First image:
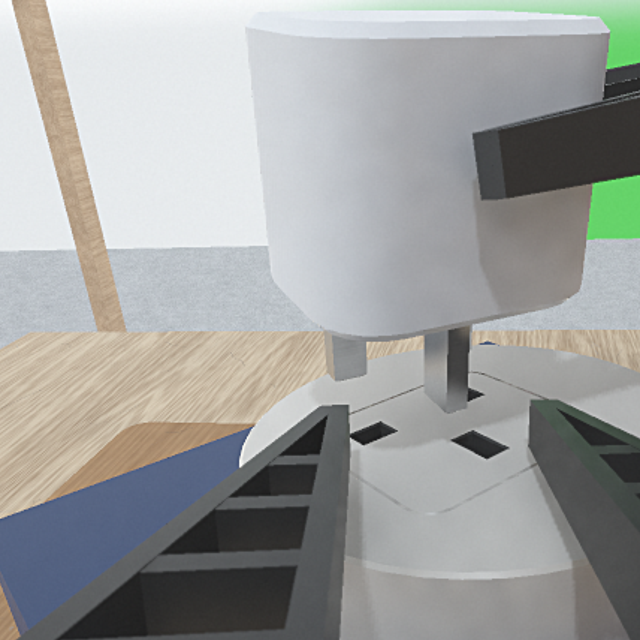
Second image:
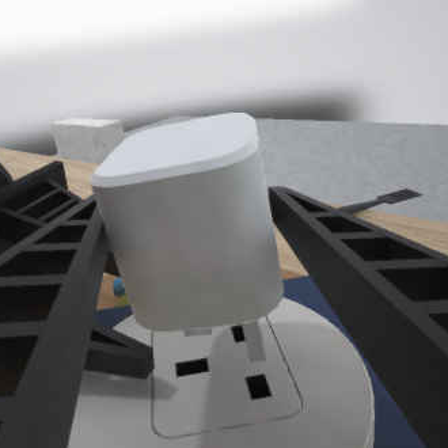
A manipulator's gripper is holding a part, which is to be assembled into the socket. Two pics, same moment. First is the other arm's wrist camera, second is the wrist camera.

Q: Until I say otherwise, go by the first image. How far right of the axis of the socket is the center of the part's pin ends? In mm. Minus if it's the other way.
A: -4.4
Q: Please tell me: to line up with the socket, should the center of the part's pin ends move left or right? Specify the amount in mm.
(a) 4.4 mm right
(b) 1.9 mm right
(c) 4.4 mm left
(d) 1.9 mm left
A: a
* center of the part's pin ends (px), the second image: (224, 329)
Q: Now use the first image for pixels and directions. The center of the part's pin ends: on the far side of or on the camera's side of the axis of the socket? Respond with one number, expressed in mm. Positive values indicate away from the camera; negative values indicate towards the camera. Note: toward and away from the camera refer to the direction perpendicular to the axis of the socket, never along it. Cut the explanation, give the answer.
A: 0.9
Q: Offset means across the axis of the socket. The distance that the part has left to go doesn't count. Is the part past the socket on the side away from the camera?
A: Yes
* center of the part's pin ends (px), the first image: (424, 384)
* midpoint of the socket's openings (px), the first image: (451, 430)
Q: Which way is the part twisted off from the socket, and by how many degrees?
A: Clockwise, 12°
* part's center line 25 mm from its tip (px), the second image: (206, 256)
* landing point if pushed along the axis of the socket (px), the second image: (227, 354)
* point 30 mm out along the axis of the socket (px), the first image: (444, 269)
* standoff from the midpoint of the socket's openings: 9.0 mm
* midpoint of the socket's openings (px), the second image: (217, 362)
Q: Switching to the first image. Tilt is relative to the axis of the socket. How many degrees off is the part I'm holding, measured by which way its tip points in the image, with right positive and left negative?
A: -3°
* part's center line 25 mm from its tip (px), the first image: (425, 247)
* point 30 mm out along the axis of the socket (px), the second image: (205, 274)
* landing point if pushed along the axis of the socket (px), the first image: (427, 429)
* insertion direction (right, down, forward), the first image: [0.05, 0.90, 0.43]
